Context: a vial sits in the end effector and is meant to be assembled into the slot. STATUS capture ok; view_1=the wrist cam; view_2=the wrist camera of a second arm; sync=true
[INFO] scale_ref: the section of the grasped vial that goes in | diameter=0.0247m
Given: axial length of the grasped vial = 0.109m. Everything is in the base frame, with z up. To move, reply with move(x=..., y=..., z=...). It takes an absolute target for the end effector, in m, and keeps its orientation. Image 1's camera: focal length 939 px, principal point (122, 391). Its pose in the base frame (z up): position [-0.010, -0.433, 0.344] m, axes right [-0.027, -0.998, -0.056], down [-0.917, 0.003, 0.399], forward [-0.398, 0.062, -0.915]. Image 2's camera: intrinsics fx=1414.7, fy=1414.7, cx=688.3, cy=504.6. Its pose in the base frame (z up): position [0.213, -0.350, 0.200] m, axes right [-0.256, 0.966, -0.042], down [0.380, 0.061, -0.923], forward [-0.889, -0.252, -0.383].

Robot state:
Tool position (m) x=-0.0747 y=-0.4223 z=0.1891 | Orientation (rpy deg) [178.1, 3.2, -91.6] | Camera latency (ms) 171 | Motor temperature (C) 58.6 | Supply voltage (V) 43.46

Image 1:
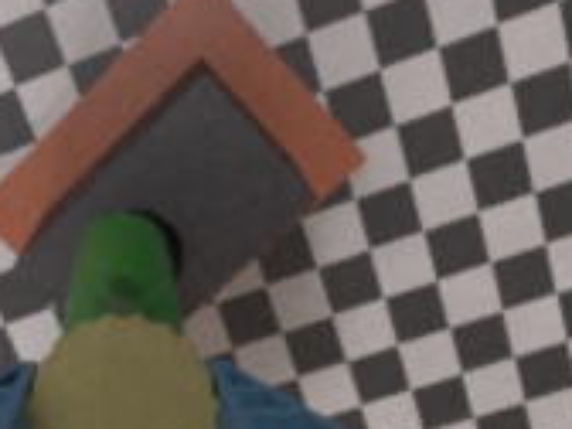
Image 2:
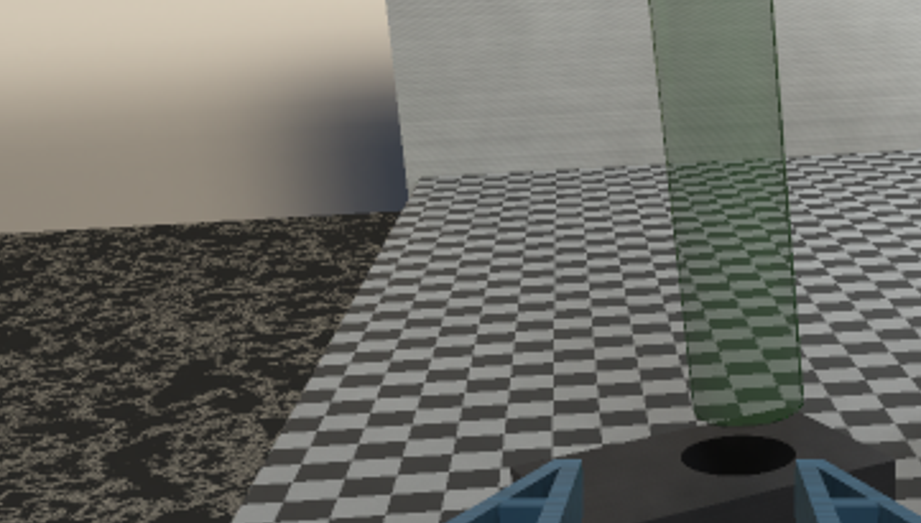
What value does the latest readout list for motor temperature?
58.6 C
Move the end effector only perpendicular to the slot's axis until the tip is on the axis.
move(x=-0.0777, y=-0.4258, z=0.1891)
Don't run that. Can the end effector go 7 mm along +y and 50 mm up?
move(x=-0.0747, y=-0.4153, z=0.2391)
